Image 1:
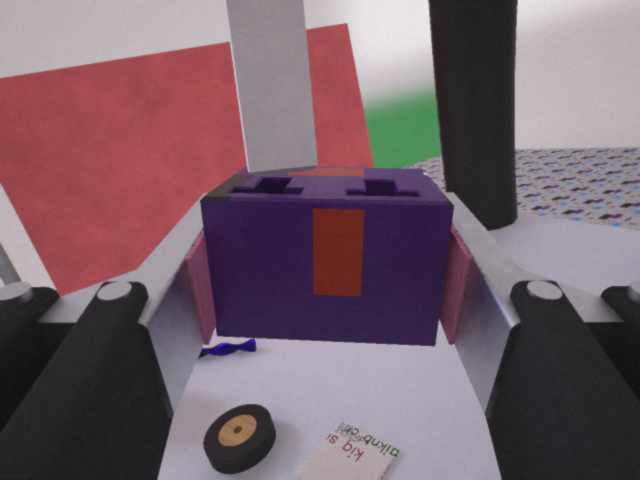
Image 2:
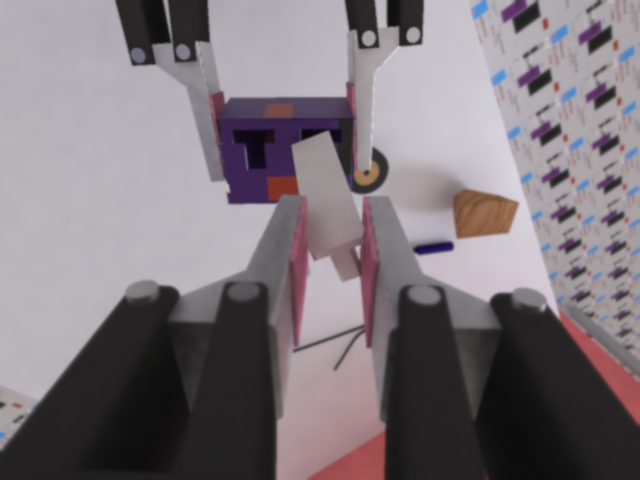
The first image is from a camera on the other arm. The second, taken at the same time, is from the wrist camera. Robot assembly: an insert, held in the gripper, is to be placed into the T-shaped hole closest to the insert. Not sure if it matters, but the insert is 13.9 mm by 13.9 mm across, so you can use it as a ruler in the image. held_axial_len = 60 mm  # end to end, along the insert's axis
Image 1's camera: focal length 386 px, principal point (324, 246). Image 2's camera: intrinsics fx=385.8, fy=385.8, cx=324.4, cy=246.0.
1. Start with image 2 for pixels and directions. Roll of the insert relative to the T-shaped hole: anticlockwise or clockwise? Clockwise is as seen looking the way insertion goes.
anticlockwise
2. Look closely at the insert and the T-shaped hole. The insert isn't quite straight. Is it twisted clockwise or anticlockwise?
anticlockwise
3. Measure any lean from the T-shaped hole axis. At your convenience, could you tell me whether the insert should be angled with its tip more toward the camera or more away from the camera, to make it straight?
Away
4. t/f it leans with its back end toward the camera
false
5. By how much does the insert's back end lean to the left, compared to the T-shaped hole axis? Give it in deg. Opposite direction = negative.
-5
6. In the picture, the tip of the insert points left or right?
left
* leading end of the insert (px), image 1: (279, 171)
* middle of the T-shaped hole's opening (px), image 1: (270, 184)
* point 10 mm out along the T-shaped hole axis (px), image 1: (268, 137)
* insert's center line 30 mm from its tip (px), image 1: (261, 16)
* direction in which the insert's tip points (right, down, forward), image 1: [0.08, 0.95, 0.28]
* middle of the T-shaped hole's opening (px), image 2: (321, 149)
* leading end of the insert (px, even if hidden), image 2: (316, 153)
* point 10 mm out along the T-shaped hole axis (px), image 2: (322, 159)
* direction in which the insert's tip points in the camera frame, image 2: [-0.14, -0.63, 0.77]
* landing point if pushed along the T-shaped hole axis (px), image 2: (316, 150)
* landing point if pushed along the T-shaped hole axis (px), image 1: (280, 184)
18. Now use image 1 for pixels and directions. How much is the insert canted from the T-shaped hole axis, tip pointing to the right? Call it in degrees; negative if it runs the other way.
4
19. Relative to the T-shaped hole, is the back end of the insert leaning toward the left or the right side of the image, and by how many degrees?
Toward the left side, 4 degrees
